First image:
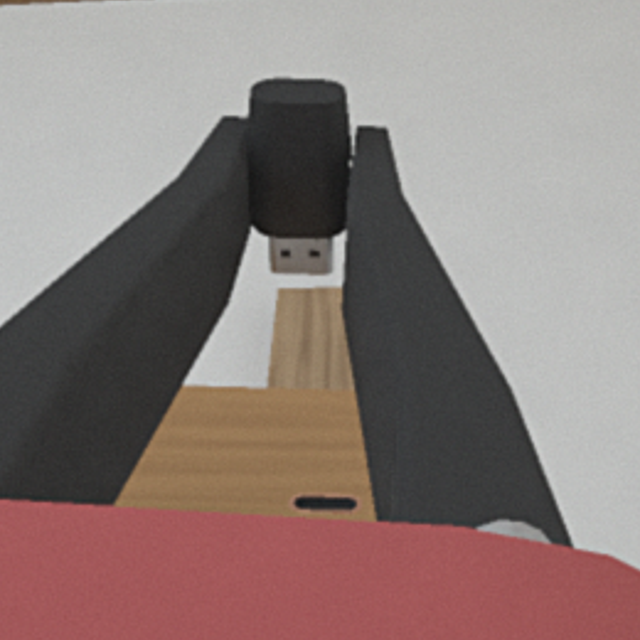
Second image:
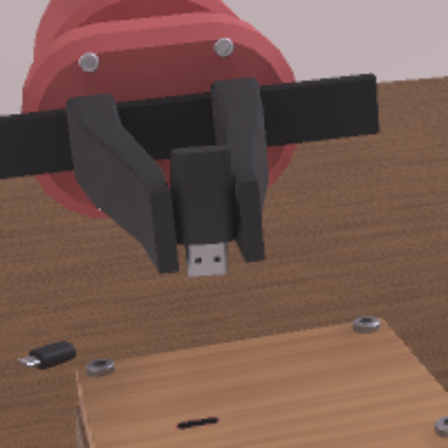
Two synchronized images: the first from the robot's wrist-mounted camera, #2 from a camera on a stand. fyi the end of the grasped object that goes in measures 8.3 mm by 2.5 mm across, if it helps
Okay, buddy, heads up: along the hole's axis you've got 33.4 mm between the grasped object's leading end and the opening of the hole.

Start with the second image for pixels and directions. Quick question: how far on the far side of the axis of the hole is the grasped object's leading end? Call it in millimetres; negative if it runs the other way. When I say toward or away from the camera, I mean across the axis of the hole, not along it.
-3.6
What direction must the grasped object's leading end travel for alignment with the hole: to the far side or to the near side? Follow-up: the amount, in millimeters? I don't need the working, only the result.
Far side, 3.6 mm
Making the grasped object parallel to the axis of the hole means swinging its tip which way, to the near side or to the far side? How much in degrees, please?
Far side, 5°
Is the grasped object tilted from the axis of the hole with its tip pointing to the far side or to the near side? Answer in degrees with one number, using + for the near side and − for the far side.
5
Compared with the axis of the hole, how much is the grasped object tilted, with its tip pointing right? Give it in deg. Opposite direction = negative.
-2
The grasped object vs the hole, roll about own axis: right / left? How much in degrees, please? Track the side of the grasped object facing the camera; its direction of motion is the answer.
Left, 3°
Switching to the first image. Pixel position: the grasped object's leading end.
[301, 270]
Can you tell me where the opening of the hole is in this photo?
[325, 503]
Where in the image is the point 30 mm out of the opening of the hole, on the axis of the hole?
[336, 311]
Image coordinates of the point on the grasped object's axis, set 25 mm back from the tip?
[298, 91]
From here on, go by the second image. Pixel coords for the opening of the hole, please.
[197, 423]
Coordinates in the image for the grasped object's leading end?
[208, 274]
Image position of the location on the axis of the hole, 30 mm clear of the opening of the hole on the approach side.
[182, 287]
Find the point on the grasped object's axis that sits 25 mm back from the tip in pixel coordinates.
[200, 149]
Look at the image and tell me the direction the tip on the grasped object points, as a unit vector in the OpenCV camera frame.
[0.05, 0.97, 0.22]
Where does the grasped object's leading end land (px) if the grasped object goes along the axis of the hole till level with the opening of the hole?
[223, 427]
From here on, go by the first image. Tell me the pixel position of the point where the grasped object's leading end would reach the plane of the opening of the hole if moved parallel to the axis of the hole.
[292, 483]
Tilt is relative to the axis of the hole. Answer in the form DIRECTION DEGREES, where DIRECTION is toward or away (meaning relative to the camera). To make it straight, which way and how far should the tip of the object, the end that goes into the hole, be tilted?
toward 5
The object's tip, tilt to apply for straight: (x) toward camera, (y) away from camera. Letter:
x
